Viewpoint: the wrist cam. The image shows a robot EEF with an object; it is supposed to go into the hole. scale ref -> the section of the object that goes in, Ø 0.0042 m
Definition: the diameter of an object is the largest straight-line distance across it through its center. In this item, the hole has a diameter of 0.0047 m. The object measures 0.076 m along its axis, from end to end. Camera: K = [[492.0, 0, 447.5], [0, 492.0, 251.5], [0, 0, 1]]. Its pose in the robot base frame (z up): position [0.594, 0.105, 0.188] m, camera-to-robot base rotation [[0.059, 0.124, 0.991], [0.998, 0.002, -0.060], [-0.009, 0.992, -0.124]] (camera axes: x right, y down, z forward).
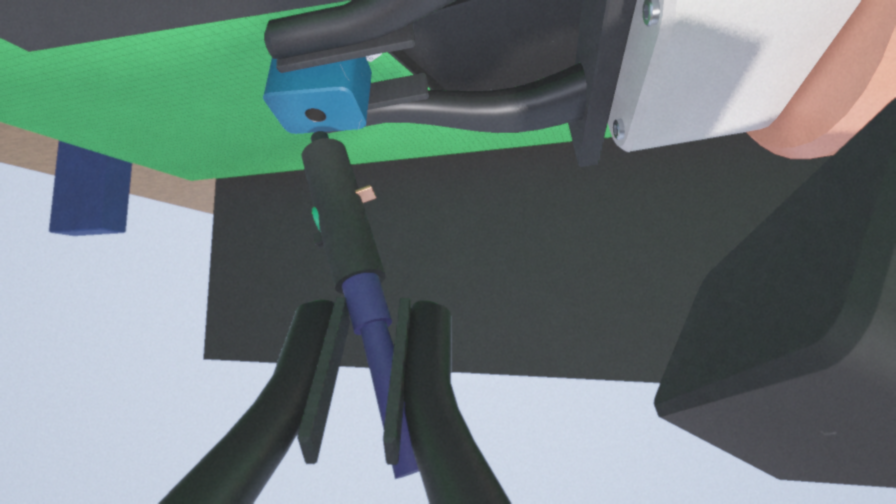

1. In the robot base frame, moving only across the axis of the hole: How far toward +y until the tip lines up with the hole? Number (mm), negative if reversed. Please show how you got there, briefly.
Move to the right ≈ -1.6 mm, along [0.36, 0.93, 0.11]
Move further from the camera ≈ -3.6 mm, along [0.89, -0.38, 0.26]
y: -1.6 × 0.93 + -3.6 × -0.38 = -0.1 mm
Final answer: -0.1

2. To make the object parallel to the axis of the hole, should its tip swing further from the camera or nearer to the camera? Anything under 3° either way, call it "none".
Nearer

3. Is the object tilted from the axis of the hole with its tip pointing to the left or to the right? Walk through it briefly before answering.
Tip at (319, 136)
50 mm back along its center line: (374, 331)
If it were straight, that would be at (286, 348)
The difference has a component of 81.6 px to the right
At about 5.28 px/mm, that's 81.6 / 5.28 = 15.5 mm
Its rear end leans asin(15.5 / 50) = 18° that way, so its tip points to the left
Final answer: Left

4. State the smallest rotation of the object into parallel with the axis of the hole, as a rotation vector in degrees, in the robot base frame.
[20, 2, 6]

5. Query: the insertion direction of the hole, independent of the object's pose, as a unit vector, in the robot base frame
[0.28, 0.00, -0.96]

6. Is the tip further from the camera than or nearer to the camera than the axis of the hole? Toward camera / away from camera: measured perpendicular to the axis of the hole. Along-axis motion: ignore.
Further

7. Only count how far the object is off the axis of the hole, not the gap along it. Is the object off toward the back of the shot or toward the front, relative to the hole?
Toward the back

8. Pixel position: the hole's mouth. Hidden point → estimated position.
(315, 115)

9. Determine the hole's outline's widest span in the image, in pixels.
22

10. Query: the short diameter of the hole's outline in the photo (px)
13

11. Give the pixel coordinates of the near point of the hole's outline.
(316, 108)

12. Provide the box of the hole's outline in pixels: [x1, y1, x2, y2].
[305, 108, 326, 121]

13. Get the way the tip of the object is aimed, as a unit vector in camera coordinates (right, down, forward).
[-0.32, -0.84, 0.43]

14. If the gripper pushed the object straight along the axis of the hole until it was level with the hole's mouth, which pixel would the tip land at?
(321, 126)

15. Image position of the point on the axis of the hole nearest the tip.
(313, 126)
